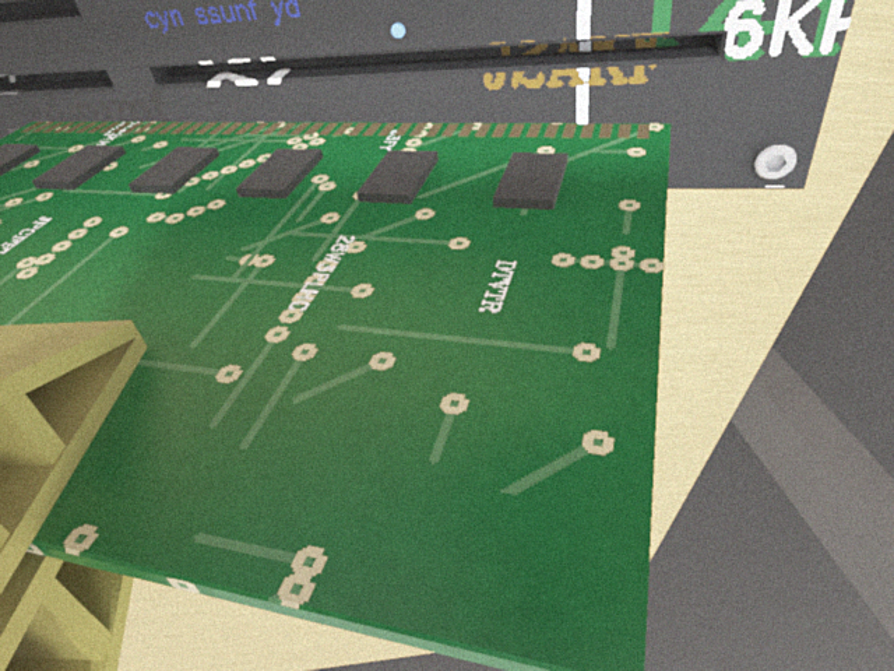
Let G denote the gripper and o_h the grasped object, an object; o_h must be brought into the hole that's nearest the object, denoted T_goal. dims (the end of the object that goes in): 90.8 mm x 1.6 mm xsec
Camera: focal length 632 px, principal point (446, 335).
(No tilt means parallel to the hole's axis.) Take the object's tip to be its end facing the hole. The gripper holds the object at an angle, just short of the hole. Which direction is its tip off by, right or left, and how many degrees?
Right, 3.3 degrees

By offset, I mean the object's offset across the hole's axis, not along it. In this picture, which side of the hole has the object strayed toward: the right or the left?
It has strayed toward the left.

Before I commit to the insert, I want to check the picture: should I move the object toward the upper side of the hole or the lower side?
Move it toward the upper side in the picture.

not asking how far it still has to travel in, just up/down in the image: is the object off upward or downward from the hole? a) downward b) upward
a

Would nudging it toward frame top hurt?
No
